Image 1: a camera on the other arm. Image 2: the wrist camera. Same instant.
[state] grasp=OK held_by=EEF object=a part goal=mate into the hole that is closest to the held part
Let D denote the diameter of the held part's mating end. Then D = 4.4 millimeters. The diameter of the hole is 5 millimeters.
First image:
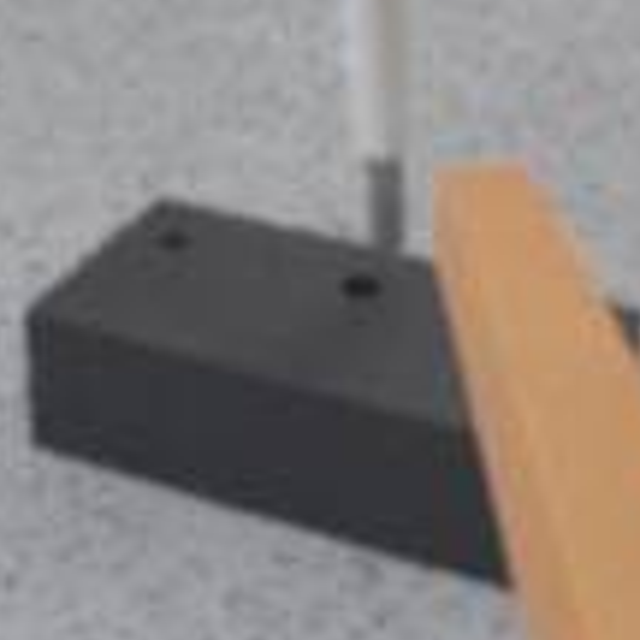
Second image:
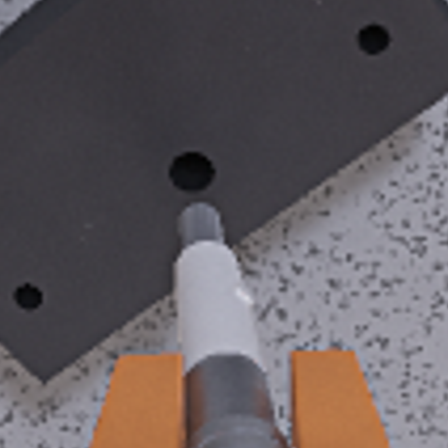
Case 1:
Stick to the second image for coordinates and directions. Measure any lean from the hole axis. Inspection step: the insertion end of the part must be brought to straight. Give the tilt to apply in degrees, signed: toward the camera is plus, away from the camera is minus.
3°
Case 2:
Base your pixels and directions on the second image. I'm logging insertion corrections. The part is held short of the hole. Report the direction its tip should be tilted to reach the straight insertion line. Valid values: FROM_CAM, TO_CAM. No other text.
TO_CAM
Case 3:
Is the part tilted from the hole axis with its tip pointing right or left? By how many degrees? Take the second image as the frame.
4° left
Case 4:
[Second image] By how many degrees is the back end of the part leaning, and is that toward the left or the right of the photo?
4°, toward the right.
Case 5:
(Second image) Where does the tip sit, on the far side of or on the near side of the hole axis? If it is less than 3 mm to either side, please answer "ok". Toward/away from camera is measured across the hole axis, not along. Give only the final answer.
Far side
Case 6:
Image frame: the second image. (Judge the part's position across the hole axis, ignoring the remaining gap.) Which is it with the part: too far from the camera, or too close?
Too far from the camera, 3.8 mm.
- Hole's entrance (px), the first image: (361, 286)
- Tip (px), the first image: (388, 243)
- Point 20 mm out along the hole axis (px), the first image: (367, 131)
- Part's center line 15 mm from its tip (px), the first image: (382, 125)
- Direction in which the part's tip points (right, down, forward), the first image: [0.10, 0.90, 0.43]
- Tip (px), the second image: (199, 221)
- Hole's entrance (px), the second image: (191, 172)
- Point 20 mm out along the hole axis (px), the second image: (188, 258)
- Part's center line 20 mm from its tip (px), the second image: (212, 305)
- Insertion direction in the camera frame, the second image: [-0.03, -0.57, 0.82]
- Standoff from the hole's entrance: 4.4 mm
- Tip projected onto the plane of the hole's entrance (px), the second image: (199, 203)
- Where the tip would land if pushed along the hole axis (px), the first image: (386, 276)
